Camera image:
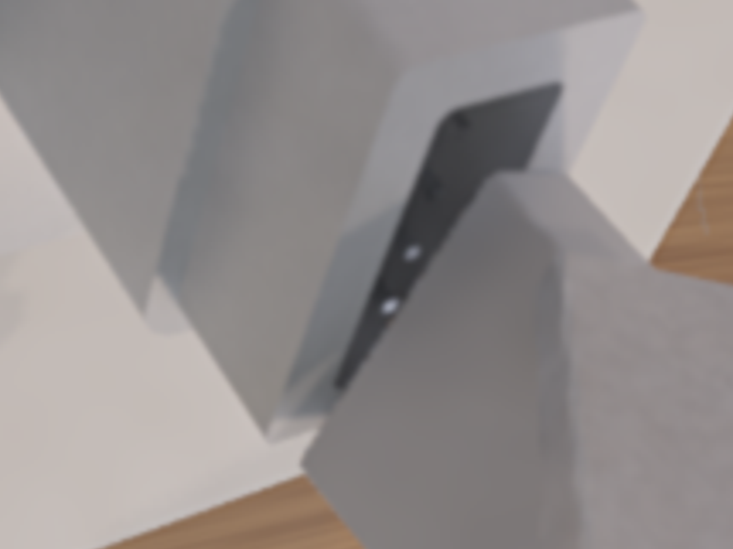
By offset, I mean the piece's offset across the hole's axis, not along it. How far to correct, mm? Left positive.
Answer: -2.7 mm

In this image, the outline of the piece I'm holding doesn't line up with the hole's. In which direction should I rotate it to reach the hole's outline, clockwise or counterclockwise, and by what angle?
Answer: Counterclockwise, 21.1°.

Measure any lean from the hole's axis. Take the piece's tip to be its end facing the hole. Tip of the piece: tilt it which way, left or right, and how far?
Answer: 4.8° to the right

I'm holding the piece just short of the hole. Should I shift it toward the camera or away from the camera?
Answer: I should shift it toward the camera.

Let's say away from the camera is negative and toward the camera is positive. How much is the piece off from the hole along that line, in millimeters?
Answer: -3.9 mm

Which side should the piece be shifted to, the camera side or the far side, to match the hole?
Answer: The camera side, 3.9 mm.
